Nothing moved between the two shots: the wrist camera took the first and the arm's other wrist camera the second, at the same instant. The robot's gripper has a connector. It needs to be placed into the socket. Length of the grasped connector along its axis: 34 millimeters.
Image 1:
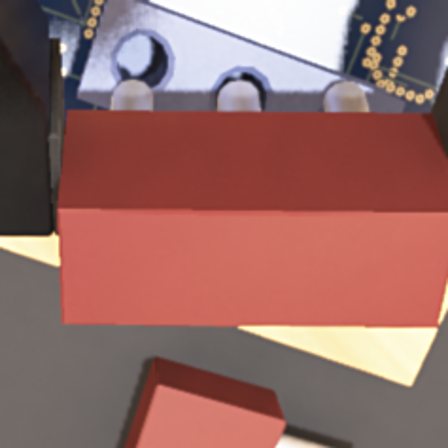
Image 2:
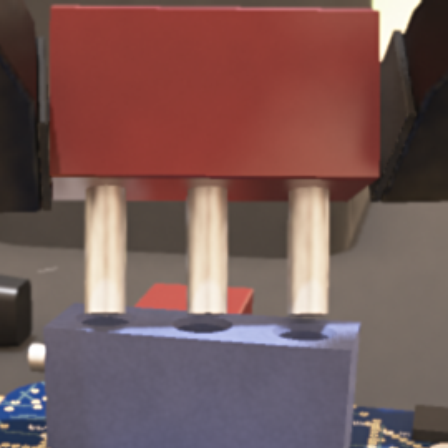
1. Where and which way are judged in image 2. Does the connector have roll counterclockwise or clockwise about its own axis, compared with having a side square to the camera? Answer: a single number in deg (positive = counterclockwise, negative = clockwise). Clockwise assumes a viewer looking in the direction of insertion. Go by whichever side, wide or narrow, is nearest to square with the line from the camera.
7
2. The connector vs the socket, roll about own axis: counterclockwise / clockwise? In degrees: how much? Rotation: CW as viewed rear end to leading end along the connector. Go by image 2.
19 degrees counterclockwise
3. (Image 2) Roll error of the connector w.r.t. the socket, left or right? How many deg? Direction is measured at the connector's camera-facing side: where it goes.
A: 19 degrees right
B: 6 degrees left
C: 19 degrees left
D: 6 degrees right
A
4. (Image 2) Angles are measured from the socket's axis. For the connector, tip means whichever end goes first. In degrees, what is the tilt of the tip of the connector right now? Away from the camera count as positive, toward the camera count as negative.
-21°
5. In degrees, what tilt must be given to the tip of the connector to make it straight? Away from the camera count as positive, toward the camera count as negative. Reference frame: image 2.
+21°
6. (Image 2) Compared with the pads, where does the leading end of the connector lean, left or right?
Left
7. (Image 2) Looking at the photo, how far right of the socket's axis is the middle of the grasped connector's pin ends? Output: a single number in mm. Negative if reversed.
0.5
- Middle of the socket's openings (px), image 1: (241, 99)
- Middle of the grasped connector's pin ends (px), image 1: (238, 100)
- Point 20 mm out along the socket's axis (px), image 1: (260, 124)
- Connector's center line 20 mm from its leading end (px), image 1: (247, 195)
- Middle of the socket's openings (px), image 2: (201, 324)
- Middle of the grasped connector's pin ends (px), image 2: (206, 314)
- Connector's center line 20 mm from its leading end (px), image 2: (207, 143)
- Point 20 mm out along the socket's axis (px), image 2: (206, 151)
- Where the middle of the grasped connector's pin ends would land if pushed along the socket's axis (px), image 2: (206, 324)
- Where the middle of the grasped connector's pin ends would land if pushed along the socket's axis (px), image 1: (237, 98)
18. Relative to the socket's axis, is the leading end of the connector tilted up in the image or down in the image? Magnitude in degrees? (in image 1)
21 degrees up
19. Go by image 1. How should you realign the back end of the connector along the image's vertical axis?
Tilt it up
